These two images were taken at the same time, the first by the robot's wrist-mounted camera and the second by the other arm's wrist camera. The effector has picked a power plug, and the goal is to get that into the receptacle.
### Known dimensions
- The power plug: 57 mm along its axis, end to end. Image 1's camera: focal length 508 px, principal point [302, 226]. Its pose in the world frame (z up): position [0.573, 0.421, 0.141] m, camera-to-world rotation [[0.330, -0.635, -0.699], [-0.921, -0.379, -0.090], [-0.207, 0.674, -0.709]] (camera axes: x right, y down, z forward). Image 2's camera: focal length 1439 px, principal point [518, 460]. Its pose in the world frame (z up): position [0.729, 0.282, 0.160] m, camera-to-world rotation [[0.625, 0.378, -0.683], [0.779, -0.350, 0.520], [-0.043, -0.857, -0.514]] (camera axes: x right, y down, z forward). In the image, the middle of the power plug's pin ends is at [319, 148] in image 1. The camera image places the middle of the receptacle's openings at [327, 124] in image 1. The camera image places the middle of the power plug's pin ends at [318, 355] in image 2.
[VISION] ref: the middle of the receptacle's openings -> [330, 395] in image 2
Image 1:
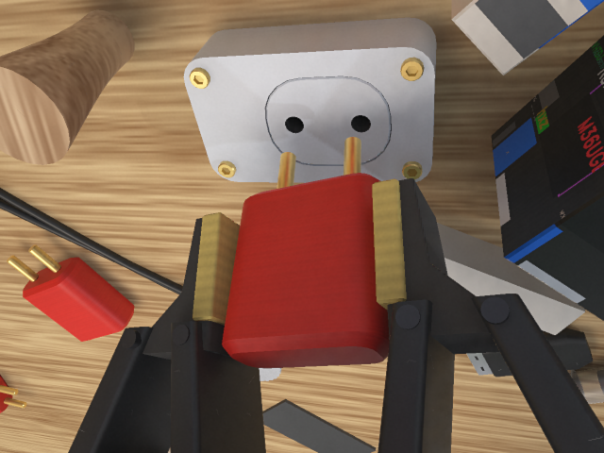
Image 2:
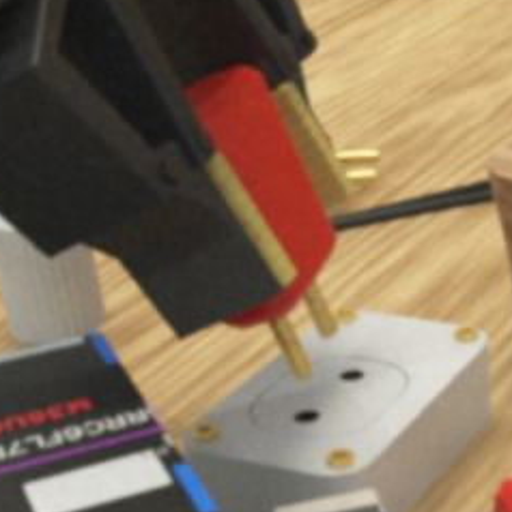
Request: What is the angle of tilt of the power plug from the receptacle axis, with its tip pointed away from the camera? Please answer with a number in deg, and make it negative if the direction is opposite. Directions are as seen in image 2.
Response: -6
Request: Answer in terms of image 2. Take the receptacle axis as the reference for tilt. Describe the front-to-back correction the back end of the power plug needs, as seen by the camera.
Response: Leaning toward the camera
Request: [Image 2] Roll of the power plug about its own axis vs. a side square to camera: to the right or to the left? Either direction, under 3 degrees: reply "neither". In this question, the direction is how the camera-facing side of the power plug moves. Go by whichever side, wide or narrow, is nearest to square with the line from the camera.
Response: Left
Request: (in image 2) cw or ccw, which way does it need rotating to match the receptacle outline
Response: cw
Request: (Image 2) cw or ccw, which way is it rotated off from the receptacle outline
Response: ccw
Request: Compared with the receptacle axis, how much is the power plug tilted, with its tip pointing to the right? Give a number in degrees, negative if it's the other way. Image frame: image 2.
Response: 18
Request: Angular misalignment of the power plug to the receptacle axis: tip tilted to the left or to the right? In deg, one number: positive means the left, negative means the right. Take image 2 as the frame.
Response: -18
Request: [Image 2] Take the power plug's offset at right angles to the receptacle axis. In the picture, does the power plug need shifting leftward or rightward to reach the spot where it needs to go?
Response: It needs shifting rightward.
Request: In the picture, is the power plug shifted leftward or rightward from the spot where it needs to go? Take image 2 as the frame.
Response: It's shifted leftward.
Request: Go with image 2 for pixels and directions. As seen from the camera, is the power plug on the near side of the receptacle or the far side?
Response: far
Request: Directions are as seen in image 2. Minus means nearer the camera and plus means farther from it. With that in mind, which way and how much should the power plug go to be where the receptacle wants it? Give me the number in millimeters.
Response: -2 mm
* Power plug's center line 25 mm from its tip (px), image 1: [314, 228]
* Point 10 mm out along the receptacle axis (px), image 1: [320, 144]
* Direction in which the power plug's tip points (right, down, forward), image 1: [0.07, -0.87, 0.49]
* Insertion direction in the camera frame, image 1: [0.21, -0.67, 0.71]
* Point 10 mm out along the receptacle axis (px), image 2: [324, 352]
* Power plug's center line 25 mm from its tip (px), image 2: [265, 247]
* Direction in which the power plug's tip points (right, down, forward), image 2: [0.36, 0.82, 0.44]
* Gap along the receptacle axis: 9 mm
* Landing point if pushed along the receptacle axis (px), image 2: [323, 392]
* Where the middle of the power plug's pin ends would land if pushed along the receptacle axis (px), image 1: [325, 130]
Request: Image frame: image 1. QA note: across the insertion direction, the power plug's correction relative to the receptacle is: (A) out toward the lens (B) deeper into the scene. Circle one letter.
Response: A
